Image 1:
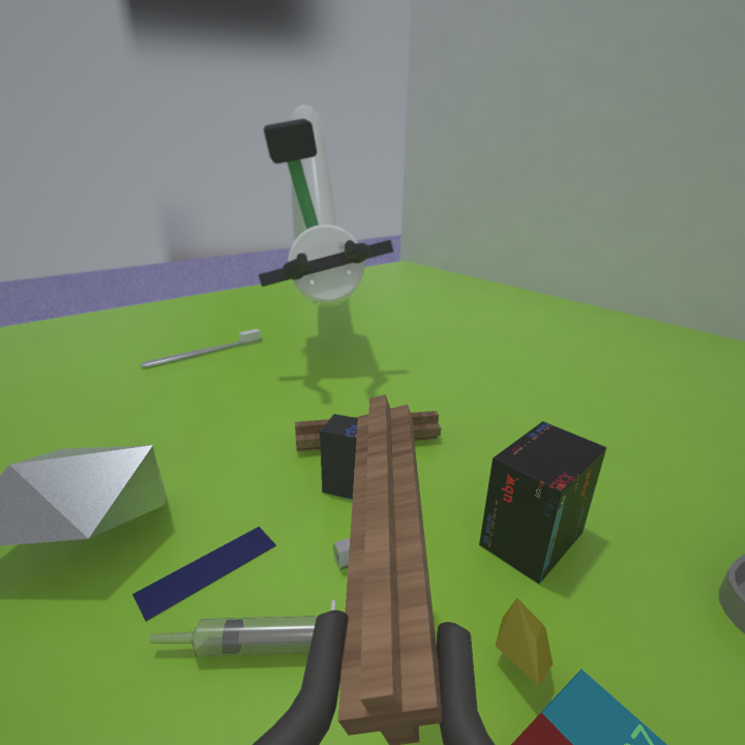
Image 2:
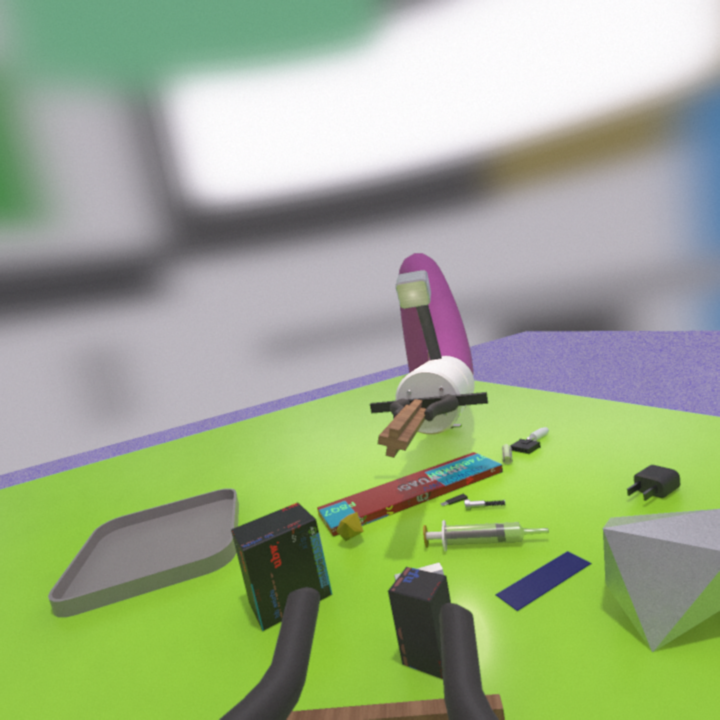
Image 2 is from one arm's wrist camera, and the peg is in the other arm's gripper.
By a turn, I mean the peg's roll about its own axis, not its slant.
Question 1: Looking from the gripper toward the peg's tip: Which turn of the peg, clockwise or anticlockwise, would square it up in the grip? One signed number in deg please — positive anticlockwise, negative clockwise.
-18
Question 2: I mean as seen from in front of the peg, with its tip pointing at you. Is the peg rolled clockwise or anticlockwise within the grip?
clockwise
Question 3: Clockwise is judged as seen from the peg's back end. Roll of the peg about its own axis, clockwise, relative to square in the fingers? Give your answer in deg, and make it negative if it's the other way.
-18
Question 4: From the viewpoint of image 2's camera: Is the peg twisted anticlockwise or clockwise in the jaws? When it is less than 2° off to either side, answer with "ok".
clockwise
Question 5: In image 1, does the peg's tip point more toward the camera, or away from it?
away
